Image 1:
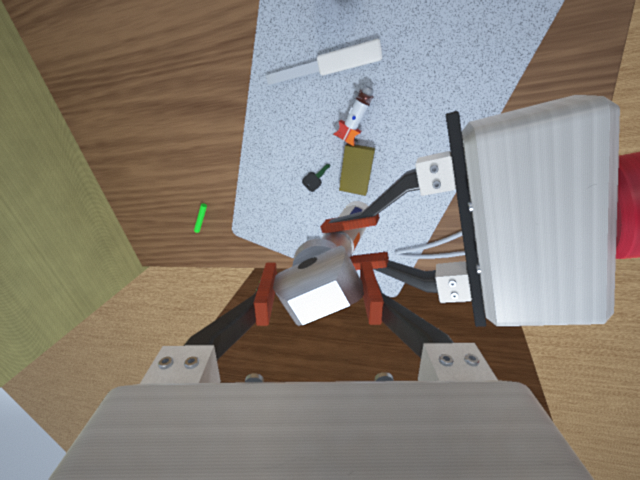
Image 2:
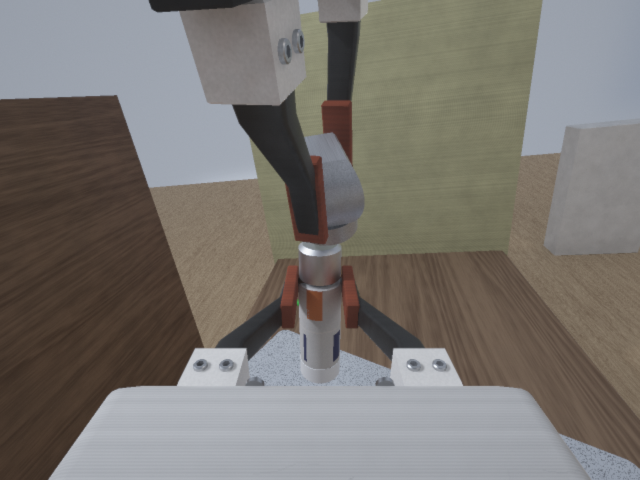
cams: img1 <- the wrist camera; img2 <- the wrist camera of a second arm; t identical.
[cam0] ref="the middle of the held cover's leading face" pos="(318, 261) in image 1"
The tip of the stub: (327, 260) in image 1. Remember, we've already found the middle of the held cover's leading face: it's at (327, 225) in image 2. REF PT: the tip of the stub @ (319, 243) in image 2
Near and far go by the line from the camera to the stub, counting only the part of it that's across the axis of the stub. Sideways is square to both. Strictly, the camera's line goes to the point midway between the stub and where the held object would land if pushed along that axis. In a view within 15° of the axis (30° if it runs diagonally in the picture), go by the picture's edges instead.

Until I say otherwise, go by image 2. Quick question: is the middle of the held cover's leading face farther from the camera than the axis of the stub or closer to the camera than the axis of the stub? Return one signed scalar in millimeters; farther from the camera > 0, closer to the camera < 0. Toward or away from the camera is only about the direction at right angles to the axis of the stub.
+2
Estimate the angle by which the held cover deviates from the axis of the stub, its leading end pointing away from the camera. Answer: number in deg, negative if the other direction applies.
+19
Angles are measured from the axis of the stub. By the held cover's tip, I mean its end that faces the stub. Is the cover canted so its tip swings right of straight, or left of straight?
Right
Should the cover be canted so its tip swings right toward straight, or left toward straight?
Left
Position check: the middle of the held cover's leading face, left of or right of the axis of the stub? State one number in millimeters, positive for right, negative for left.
+4
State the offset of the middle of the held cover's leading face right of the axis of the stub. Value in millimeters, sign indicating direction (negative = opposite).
+4
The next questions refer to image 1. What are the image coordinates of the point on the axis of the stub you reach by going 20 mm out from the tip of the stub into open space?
(315, 277)
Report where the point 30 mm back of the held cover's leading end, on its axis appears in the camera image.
(318, 291)
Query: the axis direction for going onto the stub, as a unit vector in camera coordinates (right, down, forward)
[0.33, -0.41, 0.85]
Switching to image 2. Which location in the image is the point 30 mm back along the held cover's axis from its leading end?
(323, 169)
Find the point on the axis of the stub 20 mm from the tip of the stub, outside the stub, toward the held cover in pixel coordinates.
(319, 202)
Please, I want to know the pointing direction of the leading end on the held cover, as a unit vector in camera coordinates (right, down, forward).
[0.08, 0.74, 0.67]
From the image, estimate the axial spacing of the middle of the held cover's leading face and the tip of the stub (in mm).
8 mm
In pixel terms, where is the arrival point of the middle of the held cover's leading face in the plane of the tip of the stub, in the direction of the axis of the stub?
(327, 241)
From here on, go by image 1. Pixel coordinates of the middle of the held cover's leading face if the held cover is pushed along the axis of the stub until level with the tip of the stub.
(323, 254)
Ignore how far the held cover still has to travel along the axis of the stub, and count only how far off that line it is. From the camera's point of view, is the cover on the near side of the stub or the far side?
The near side.
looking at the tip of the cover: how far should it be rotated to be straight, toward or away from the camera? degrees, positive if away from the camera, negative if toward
-11°
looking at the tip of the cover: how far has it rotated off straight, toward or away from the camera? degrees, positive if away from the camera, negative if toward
+11°
